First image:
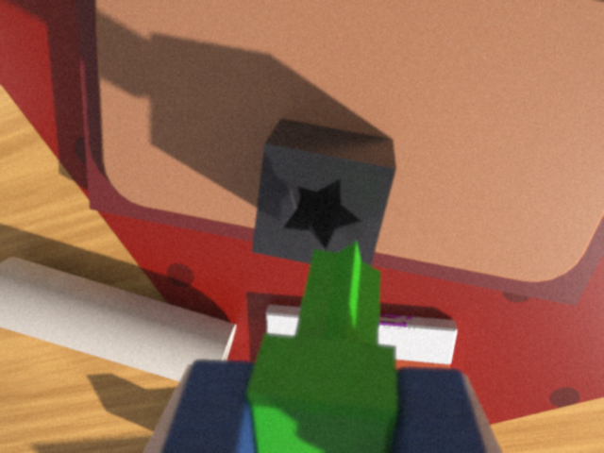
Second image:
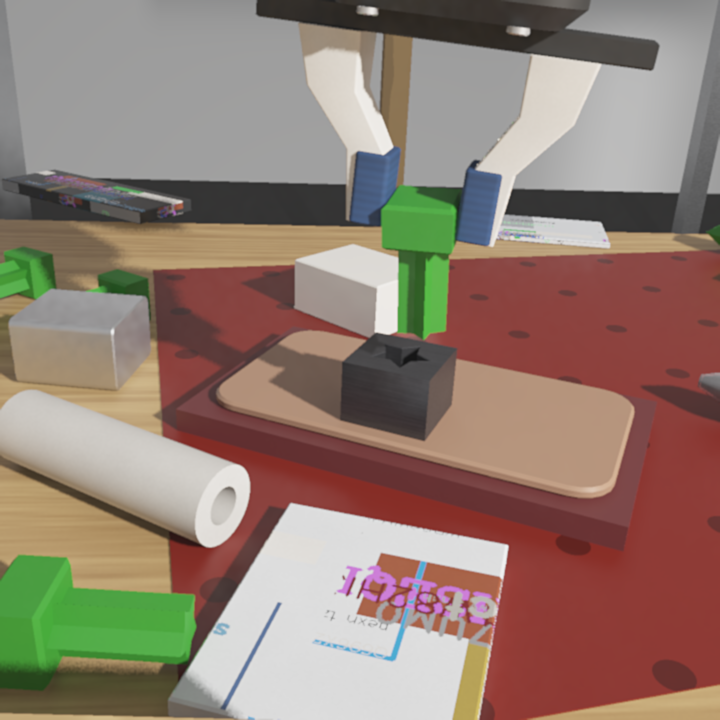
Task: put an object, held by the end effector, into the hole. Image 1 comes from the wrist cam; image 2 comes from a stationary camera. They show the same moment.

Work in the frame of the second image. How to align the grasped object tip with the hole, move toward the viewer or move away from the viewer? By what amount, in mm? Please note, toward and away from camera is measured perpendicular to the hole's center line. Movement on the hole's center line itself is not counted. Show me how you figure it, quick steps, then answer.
The second image: tip at (420, 328), hole at (401, 354)
The first image: tip at (343, 268), hole at (319, 213)
Let g be the gap along the axis, d the offset away from the second image's camera, and s the offset to the right in the second image
s ≈ 4.9 mm
In the second image it looks 7.9 mm out along the axis: 0.92 g + 0.4 d = 7.9
In the first image it looks 9.6 mm out along the axis: 0.44 g - 0.84 d - 0.31 s = 9.6
Solving: g = 11.7 mm, d = -7.1 mm
=> away, 7.1 mm

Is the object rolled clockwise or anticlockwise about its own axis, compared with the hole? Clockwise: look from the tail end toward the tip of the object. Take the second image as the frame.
anticlockwise

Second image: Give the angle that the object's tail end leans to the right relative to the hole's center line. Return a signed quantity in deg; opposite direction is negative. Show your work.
Tip at (420, 328)
30 mm back along its center line: (423, 229)
If it were straight, that would be at (428, 225)
The difference has a component of 4.8 px to the left
At about 3.72 px/mm, that's 4.8 / 3.72 = 1.3 mm
Its tail end leans asin(1.3 / 30) = 2° that way, so its tip points to the right
=> -2

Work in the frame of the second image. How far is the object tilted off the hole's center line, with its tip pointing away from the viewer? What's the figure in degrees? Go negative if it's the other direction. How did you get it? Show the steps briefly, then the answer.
If it were straight, the object would be seen about 68° from end-on
It's seen about 62° from end-on
Its tail end leans 68 - 62 = 6° toward the viewer, so its tip points away from the viewer
=> 6
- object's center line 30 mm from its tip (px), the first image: (326, 395)
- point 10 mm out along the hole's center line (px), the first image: (314, 235)
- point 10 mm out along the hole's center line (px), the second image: (403, 323)
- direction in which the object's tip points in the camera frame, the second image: [0.01, 0.87, 0.50]
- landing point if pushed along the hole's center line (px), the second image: (417, 365)
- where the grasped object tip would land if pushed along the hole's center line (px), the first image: (346, 239)

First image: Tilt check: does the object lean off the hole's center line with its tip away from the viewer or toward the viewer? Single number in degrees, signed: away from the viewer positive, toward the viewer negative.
-6

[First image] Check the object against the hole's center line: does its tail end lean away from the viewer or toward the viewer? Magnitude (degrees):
away, 6 degrees
